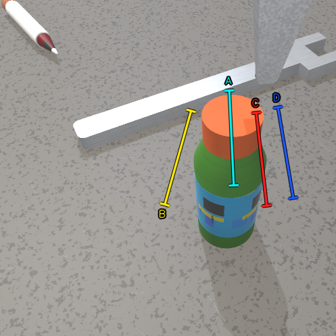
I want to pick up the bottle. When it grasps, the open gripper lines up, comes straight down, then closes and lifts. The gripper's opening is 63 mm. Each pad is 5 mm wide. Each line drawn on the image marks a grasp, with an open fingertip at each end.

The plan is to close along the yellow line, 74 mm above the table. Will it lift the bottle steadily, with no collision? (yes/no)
no
